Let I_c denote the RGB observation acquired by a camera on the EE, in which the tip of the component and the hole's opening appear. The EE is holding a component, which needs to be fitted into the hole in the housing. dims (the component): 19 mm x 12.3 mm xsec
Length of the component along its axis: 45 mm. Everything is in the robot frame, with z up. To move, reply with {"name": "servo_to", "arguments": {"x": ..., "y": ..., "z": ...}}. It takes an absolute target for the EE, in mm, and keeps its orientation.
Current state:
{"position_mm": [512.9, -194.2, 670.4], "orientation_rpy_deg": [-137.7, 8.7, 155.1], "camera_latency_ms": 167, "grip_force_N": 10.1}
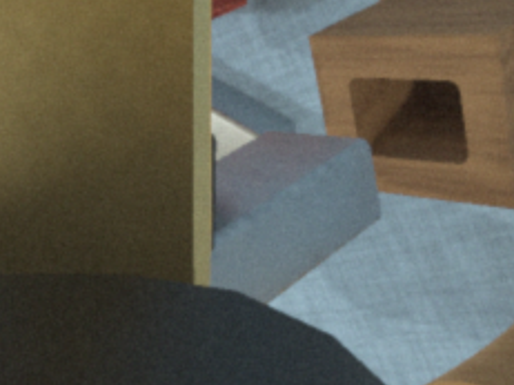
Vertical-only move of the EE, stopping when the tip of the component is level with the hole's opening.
{"name": "servo_to", "arguments": {"x": 512.9, "y": -194.2, "z": 652.9}}
